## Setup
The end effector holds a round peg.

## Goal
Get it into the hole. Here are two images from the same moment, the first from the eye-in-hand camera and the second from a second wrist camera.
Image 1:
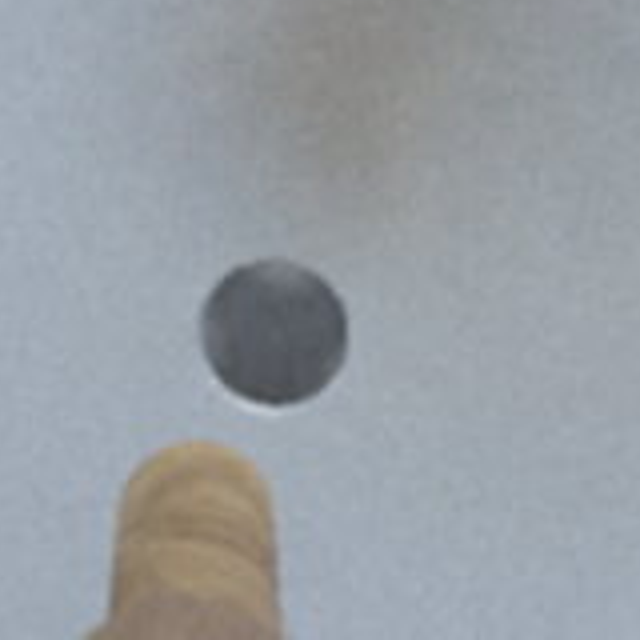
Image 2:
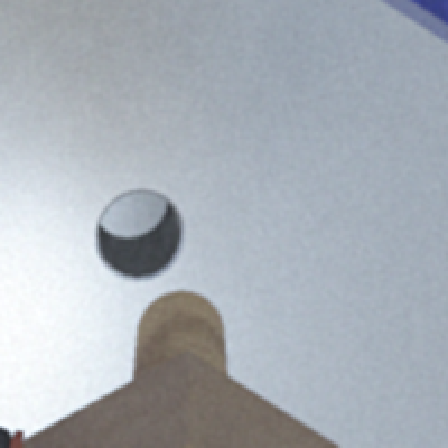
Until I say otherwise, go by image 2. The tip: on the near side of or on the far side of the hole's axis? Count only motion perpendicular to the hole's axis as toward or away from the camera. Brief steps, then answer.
Image 2: tip at x=180, y=332, hole at x=140, y=235
Image 1: tip at x=195, y=515, hole at x=273, y=335
Let g be the gap along the axis, d the offset away from image 2's camera, and s the offset to the right in image 2
s ≈ 1.1 mm
In image 2 it looks 8.7 mm out along the axis: 0.29 g + 0.96 d - 0.01 s = 8.7
In image 1 it looks 8.7 mm out along the axis: 0.4 g - 0.75 d + 0.54 s = 8.7
Solving: g = 23.8 mm, d = 1.9 mm
Final answer: Far side
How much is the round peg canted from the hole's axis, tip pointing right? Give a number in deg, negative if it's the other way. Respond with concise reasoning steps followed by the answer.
Tip at x=180, y=332
10 mm back along its center line: x=180, y=384
If it were straight, that would be at x=195, y=379
The difference has a component of 15.8 px left
At about 12.91 px/mm, that's 15.8 / 12.91 = 1.2 mm
Its rear end leans asin(1.2 / 10) = 7° that way, so its tip points right
Final answer: 7
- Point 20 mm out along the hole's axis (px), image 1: x=240, y=501
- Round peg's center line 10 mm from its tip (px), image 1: x=194, y=616
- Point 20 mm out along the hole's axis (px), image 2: x=158, y=301
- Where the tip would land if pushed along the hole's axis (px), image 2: x=155, y=248
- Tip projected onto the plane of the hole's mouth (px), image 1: x=243, y=314
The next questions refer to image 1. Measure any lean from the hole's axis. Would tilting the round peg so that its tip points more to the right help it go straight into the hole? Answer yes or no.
yes
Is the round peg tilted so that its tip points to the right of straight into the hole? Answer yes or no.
no
